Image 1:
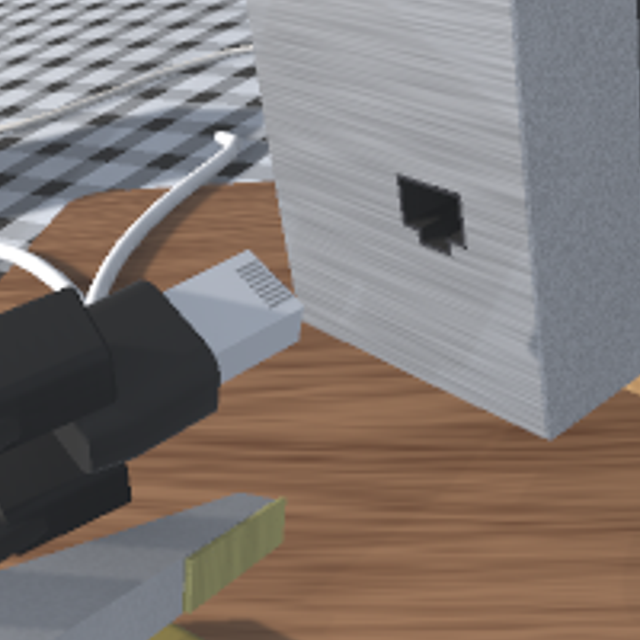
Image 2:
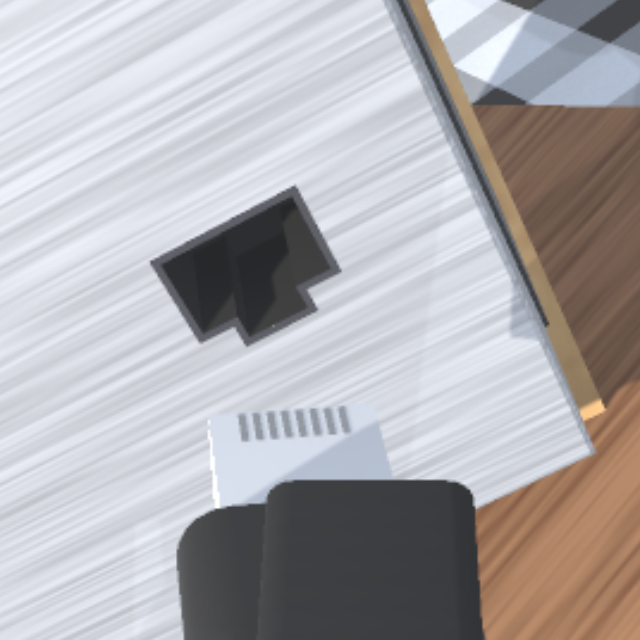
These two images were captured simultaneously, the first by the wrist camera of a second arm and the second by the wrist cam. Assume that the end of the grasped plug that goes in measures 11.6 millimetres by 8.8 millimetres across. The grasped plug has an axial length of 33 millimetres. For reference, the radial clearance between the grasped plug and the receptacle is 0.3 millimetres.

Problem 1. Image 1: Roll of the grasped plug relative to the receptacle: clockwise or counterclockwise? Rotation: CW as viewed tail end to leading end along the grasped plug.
Clockwise

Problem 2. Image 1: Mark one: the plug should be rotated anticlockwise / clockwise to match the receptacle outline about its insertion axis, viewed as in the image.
anticlockwise

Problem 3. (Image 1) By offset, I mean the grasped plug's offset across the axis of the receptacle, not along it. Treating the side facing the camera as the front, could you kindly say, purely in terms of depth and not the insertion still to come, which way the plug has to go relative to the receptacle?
Toward the back
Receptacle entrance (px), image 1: [430, 210]
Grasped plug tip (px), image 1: [274, 294]
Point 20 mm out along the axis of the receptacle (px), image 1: [322, 265]
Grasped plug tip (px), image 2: [292, 448]
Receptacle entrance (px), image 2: [246, 266]
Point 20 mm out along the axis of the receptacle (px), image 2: [267, 390]
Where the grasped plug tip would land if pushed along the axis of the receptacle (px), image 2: [258, 260]
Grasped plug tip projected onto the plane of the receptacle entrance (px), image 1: [436, 212]
